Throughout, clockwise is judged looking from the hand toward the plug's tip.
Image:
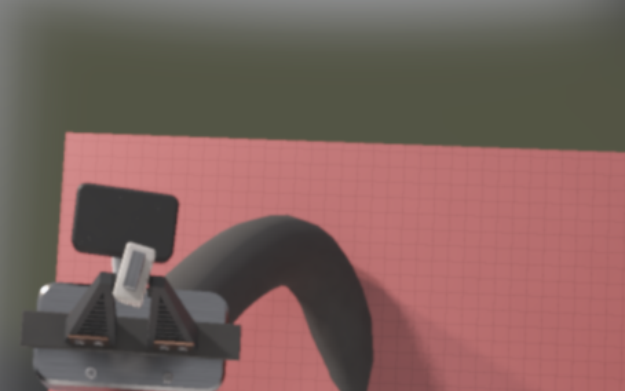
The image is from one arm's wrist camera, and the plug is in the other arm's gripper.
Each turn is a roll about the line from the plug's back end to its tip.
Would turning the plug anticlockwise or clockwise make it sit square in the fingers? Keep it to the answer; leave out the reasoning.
clockwise
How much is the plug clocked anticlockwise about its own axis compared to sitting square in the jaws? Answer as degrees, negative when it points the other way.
12.4
